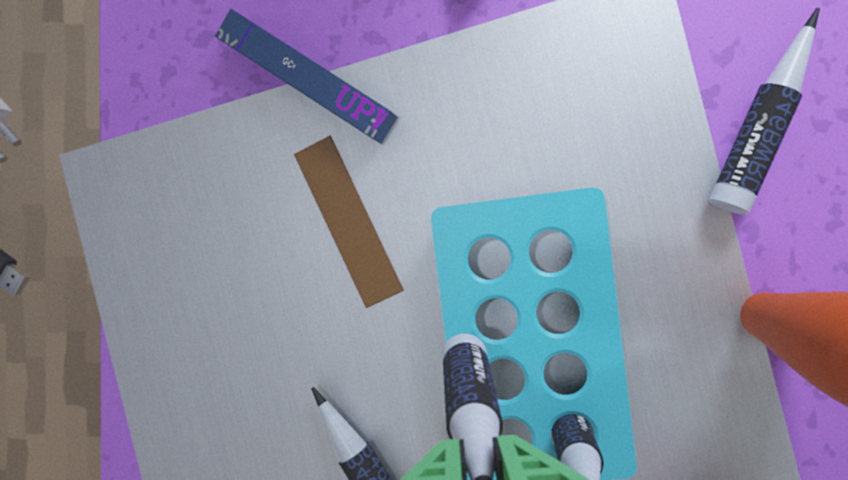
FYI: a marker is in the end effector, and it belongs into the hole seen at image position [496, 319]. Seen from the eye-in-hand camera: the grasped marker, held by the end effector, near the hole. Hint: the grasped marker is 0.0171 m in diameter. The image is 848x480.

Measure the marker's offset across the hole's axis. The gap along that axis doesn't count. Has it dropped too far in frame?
Yes

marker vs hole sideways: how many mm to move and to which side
11.5 mm, right

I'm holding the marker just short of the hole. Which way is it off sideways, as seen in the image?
Left.

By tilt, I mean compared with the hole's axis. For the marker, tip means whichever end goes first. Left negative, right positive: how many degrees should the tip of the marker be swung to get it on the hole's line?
7.6°

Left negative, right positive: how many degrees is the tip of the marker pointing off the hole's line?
-7.6°

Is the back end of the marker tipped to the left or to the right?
right

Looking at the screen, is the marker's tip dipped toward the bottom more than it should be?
No

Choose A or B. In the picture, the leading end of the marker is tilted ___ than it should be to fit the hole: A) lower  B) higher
B
